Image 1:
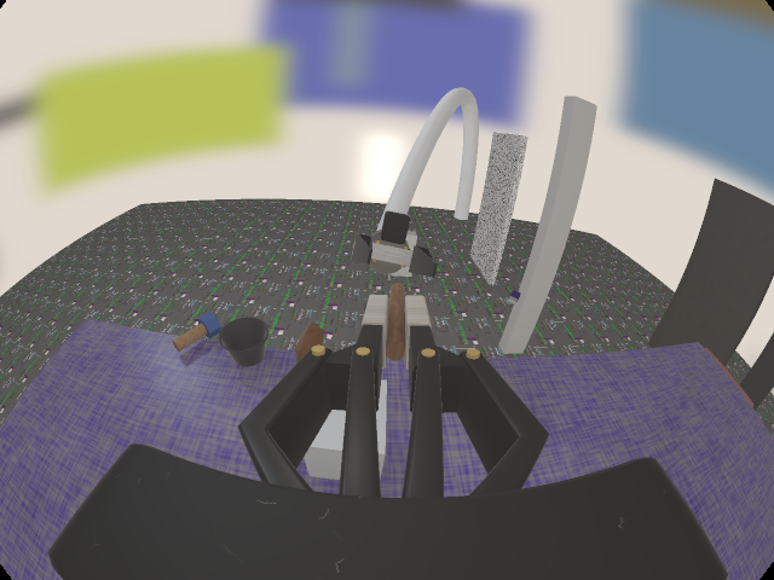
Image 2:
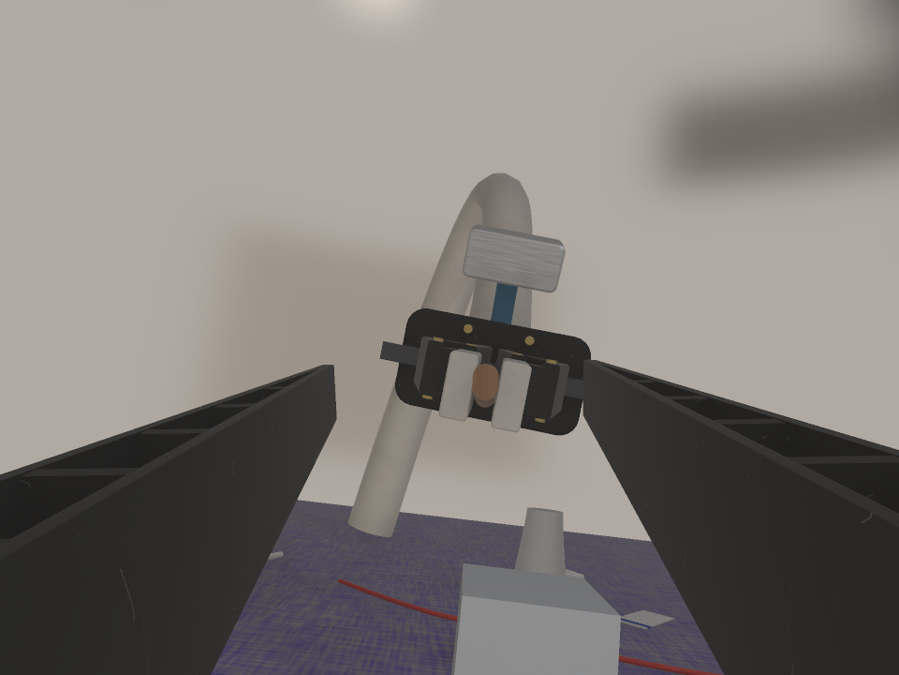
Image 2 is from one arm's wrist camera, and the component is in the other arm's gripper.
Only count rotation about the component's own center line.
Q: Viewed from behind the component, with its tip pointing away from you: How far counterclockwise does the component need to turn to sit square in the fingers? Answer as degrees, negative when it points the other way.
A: 8
